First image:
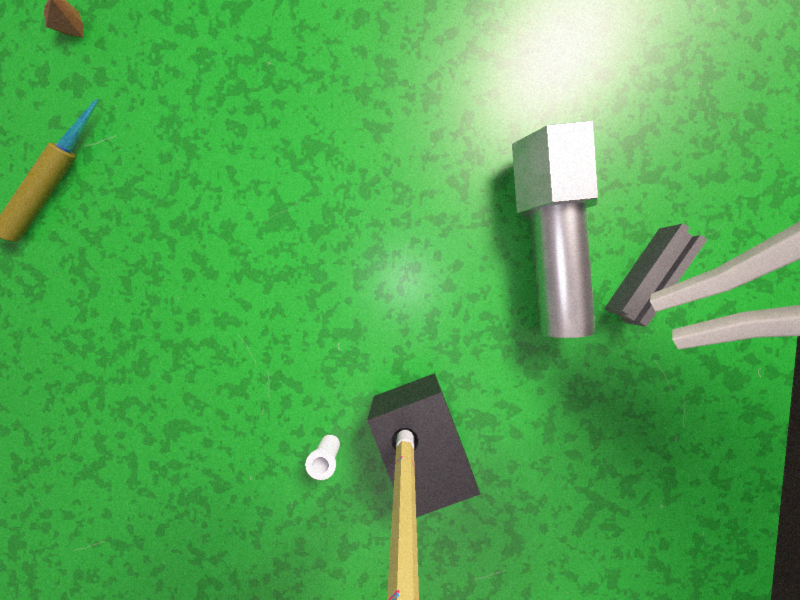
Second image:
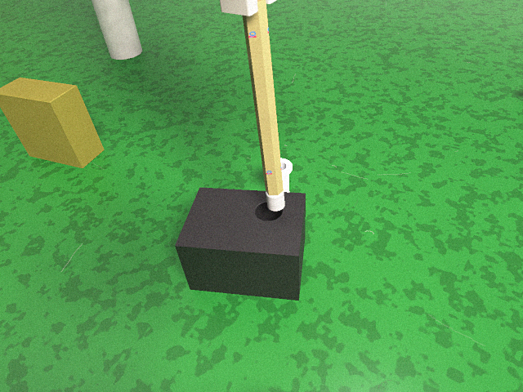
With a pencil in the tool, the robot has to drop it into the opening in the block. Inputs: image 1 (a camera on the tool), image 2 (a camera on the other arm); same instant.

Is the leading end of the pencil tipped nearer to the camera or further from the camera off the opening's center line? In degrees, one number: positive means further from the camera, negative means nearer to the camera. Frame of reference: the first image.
-3
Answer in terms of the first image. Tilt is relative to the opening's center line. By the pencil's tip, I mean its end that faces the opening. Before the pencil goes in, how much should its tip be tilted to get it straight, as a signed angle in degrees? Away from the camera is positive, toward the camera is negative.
+3°
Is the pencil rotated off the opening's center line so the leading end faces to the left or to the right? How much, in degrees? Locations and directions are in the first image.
0°
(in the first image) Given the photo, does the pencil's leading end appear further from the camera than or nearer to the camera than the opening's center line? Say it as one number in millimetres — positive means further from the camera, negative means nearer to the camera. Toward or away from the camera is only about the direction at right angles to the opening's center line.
-5.0
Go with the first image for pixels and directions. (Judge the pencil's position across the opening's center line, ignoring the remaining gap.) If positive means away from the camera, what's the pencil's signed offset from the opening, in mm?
-5.0 mm
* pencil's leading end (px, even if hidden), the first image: [405, 437]
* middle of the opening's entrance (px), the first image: [405, 441]
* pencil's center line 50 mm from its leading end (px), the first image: [404, 506]
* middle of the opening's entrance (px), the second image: [268, 210]
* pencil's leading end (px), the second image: [276, 206]
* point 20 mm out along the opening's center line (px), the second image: [266, 181]
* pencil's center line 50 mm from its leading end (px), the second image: [266, 120]
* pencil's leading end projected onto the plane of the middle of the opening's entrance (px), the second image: [276, 213]
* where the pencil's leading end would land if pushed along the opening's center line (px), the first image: [405, 432]
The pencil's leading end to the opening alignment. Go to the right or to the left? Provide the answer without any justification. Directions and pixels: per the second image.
left
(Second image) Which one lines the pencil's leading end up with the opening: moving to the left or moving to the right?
left
